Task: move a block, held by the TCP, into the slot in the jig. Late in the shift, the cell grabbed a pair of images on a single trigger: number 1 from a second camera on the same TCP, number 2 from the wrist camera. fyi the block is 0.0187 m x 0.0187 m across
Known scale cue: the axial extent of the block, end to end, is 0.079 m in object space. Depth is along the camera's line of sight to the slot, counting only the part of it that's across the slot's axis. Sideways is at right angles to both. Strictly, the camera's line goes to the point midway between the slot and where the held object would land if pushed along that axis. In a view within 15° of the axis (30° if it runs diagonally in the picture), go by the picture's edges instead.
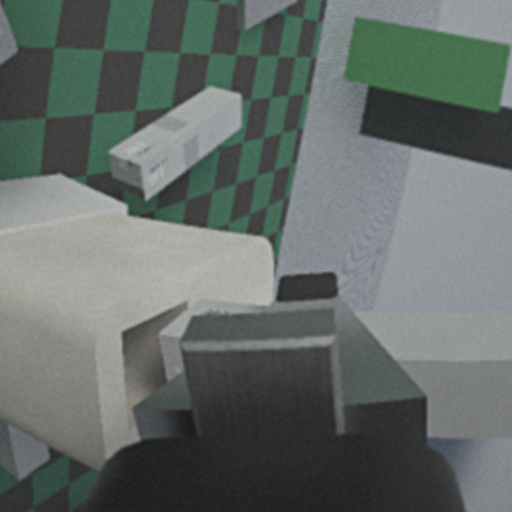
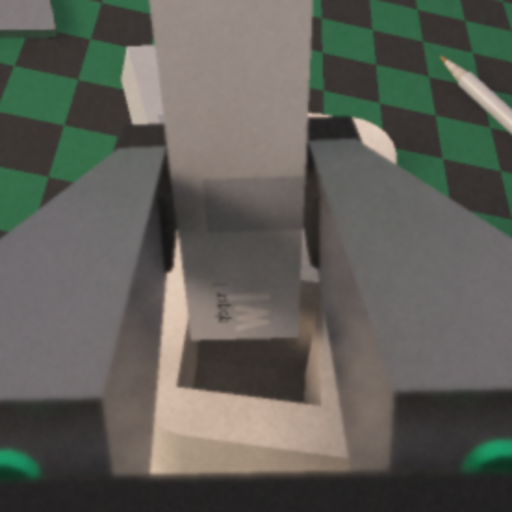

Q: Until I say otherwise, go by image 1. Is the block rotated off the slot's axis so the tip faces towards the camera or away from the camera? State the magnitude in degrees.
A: towards, 1.2°
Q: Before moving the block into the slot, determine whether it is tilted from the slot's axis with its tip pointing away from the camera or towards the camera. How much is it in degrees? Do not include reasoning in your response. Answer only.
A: towards, 1.2°
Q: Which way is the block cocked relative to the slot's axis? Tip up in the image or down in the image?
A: down
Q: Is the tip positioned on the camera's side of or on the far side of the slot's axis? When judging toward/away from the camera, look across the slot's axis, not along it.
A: far side
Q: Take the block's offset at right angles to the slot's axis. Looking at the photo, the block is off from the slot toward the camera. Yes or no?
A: No
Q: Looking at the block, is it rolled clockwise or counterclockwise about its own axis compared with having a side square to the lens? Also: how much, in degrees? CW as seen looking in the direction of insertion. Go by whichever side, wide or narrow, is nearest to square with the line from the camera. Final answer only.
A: counterclockwise, 34.2°
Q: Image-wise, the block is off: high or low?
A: High
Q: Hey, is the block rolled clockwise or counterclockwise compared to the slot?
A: counterclockwise
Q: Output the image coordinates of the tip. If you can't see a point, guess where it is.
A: (184, 349)
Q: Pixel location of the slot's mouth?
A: (159, 363)
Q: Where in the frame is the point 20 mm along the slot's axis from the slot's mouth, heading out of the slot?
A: (235, 384)
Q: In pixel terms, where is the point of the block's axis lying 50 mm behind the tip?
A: (401, 372)
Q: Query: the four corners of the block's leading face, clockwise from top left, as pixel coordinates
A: (157, 334), (196, 301), (206, 362), (171, 399)
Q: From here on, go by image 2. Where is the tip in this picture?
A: (242, 296)
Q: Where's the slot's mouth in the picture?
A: (254, 332)
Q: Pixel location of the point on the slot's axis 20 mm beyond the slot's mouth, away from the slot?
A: (259, 270)
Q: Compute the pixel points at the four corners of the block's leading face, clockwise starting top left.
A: (195, 260), (286, 257), (294, 336), (194, 339)
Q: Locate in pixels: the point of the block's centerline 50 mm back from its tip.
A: (234, 81)
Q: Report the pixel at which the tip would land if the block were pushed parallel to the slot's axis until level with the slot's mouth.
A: (241, 307)
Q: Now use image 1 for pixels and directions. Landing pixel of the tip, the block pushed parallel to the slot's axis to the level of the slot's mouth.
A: (170, 346)
